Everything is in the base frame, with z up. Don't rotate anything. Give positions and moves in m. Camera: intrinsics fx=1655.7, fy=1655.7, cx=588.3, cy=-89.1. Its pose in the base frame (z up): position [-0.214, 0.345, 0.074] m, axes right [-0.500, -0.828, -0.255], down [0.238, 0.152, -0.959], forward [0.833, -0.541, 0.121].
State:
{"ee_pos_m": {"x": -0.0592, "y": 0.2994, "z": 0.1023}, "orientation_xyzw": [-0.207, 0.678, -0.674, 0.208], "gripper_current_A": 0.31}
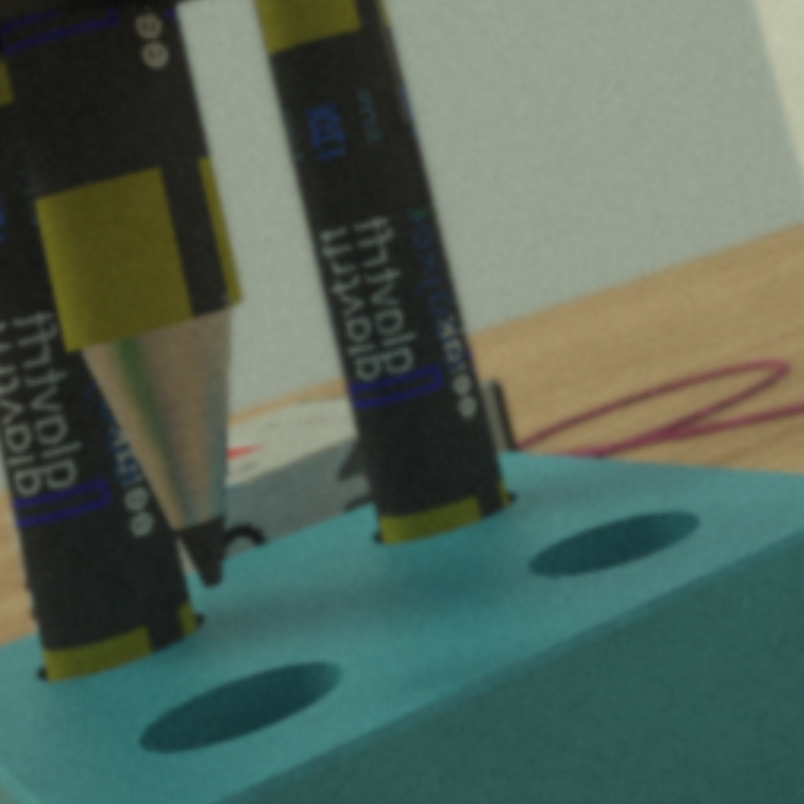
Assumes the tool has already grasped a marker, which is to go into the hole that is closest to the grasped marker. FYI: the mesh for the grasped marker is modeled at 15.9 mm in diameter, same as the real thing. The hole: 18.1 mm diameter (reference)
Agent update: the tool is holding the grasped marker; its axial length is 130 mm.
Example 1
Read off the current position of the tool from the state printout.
{"x": -0.0592, "y": 0.2994, "z": 0.1023}
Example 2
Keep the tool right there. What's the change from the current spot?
{"x": 0.0000, "y": 0.0000, "z": 0.0000}
